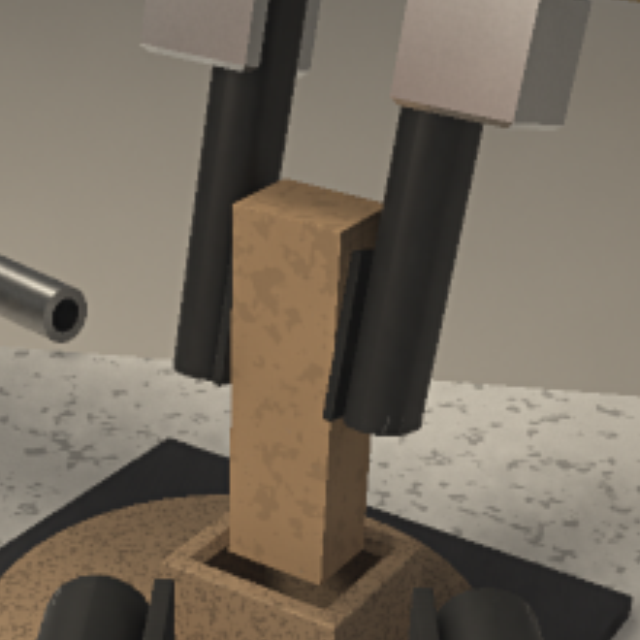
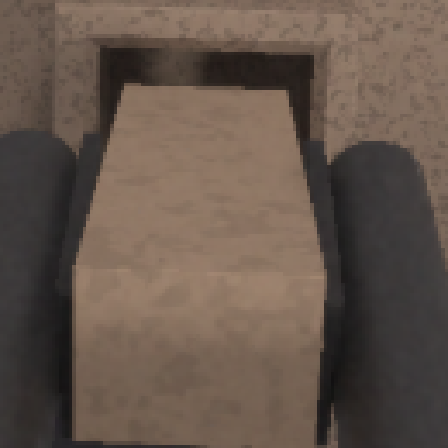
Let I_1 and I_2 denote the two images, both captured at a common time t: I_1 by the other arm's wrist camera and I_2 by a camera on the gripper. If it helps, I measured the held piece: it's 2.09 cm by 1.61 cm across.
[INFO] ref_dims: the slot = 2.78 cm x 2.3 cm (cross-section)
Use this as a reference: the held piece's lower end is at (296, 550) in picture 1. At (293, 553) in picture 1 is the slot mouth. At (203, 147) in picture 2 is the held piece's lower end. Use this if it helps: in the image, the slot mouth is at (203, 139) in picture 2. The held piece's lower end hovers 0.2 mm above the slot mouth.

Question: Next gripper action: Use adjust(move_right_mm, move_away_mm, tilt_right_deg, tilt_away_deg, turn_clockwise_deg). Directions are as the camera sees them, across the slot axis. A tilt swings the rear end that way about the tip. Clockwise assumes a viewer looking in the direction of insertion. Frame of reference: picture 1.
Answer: adjust(-0.5, -0.8, 0, 0, 0)
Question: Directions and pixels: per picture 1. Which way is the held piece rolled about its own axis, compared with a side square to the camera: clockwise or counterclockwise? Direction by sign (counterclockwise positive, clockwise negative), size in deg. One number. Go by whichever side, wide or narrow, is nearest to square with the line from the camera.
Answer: -31
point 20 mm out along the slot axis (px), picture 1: (297, 462)
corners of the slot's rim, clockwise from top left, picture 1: (201, 556), (265, 507), (384, 549), (323, 603)
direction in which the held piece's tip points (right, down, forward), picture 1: [-0.04, 0.79, 0.61]
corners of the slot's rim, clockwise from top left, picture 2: (98, 49), (315, 57), (305, 227), (95, 220)
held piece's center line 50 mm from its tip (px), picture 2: (199, 284)
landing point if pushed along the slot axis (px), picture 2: (203, 147)
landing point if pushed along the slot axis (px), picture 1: (296, 550)
